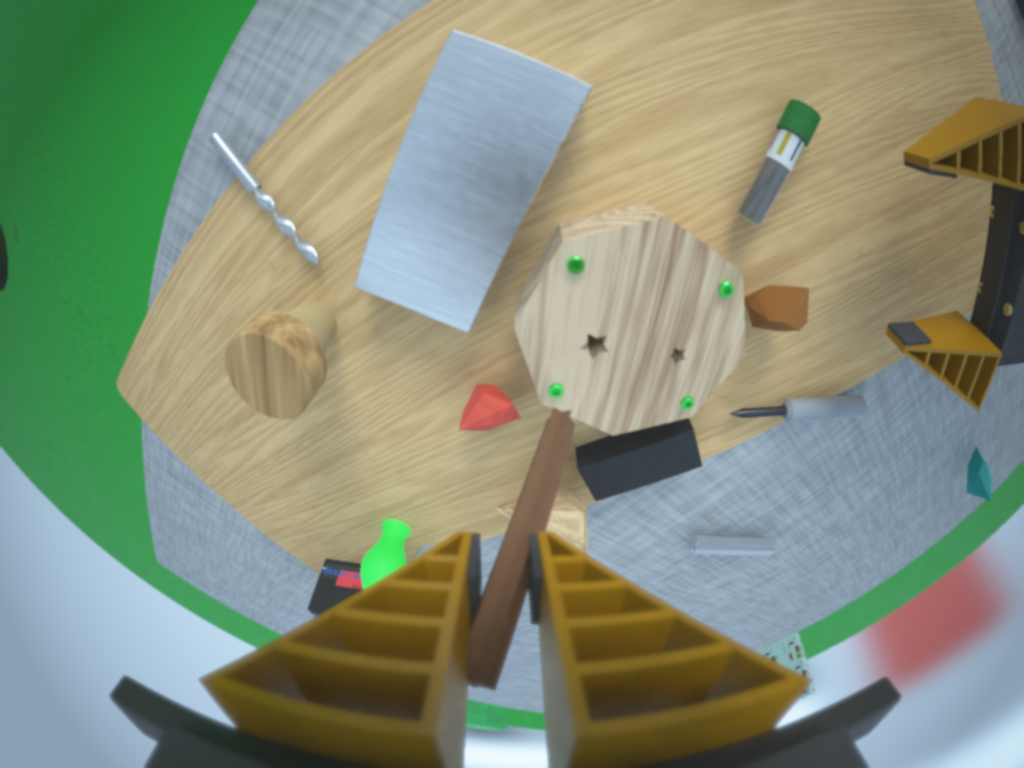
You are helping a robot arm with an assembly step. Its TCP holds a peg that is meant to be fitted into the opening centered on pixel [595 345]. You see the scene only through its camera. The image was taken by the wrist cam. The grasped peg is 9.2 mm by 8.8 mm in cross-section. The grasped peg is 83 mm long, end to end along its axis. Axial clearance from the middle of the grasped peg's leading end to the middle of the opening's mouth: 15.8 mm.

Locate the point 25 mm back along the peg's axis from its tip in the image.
(543, 473)
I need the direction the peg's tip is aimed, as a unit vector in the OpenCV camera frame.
[0.27, -0.55, 0.79]
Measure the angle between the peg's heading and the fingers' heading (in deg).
26°
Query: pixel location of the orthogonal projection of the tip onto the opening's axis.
(601, 371)
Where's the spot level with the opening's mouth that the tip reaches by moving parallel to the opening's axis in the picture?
(559, 389)
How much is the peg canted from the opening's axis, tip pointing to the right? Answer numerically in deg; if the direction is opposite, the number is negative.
13
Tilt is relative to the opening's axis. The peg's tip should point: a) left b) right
a
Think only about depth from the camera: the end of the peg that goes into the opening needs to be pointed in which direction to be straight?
Toward the camera
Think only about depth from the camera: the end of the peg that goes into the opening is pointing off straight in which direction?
Away from the camera
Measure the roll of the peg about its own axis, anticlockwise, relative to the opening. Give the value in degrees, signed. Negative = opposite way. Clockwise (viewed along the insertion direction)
4
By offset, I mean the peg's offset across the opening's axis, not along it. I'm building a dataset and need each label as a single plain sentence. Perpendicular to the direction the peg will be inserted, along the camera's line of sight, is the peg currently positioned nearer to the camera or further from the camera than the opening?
It is positioned further from the camera.
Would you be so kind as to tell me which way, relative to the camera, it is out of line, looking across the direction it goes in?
Away from the camera
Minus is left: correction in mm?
14 mm
